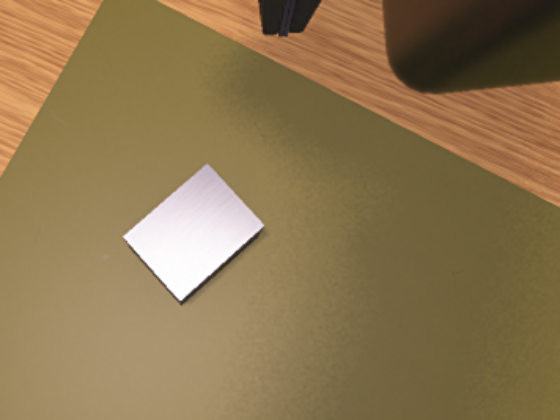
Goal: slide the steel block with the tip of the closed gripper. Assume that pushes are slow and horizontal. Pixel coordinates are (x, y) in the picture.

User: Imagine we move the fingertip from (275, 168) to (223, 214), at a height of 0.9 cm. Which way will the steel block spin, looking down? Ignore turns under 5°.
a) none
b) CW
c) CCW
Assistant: a
